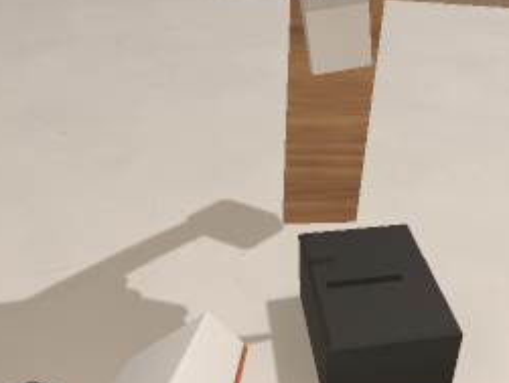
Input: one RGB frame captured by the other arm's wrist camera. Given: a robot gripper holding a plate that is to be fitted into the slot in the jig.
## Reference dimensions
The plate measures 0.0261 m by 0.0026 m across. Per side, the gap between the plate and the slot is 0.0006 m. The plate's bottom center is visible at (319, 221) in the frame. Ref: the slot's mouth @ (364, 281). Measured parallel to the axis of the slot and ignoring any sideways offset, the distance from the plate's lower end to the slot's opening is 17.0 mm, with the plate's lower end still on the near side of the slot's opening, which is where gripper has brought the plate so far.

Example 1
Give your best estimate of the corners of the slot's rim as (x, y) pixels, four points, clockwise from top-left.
(326, 281), (399, 273), (402, 280), (328, 288)
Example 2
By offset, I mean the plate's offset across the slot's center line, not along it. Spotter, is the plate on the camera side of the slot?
No
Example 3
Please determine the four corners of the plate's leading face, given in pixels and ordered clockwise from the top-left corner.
(282, 220), (354, 218), (356, 222), (283, 224)
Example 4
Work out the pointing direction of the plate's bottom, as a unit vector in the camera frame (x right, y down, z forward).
[-0.09, 0.78, 0.62]
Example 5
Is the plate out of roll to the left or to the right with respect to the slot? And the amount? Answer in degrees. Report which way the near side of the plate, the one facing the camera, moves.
0°
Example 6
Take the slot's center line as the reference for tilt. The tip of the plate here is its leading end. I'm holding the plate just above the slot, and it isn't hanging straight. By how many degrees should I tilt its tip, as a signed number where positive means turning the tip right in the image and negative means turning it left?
4°
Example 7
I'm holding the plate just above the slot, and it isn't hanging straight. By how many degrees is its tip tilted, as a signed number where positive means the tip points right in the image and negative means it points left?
-4°
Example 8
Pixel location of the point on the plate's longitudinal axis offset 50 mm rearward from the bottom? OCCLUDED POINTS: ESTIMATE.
(331, 82)
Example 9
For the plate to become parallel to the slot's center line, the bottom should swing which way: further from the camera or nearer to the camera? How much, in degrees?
Further, 1°
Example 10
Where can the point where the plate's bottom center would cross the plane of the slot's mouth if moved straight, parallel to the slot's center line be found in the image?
(319, 259)
